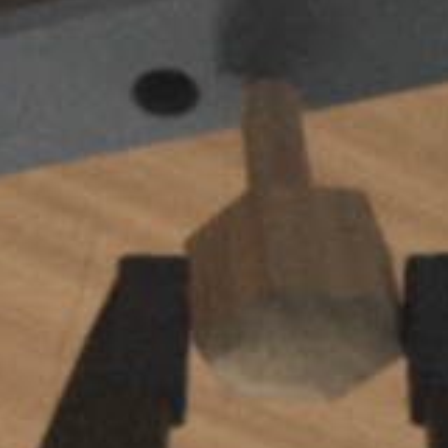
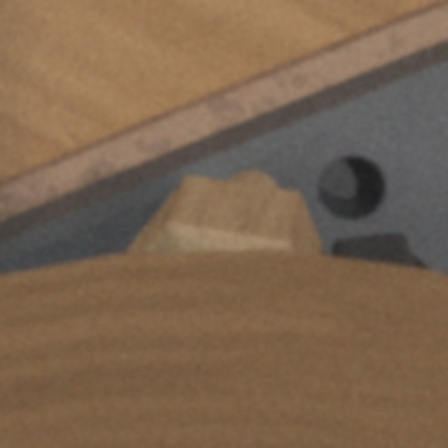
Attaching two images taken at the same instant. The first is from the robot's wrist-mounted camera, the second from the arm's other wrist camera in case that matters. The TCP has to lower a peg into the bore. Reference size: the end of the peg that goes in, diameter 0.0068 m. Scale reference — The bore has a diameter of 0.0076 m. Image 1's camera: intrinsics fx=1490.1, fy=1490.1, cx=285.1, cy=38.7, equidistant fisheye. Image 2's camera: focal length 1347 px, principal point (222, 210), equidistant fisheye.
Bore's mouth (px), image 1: (166, 94)
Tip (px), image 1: (267, 99)
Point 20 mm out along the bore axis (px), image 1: (155, 233)
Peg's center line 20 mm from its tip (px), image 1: (287, 238)
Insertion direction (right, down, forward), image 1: [0.00, -0.69, 0.73]
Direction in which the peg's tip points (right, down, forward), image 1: [-0.11, -0.68, 0.72]
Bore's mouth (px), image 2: (351, 189)
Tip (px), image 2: (251, 198)
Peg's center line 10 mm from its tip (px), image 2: (242, 231)
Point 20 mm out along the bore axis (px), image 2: (369, 255)
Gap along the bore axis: 0.5 mm
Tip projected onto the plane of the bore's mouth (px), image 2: (251, 197)
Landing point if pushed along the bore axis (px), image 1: (267, 96)
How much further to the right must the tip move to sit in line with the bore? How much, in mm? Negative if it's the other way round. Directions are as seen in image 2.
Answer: 11.3
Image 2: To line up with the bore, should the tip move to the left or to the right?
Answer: Right
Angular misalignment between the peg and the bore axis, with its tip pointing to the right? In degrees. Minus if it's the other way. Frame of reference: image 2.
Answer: 6
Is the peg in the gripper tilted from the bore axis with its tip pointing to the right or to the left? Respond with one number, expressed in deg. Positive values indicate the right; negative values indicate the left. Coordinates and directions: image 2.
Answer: 6
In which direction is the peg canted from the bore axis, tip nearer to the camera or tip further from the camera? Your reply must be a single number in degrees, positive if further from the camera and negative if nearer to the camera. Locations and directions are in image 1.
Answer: 1
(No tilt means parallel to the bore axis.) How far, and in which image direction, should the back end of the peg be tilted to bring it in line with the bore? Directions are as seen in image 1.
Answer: 6° to the left
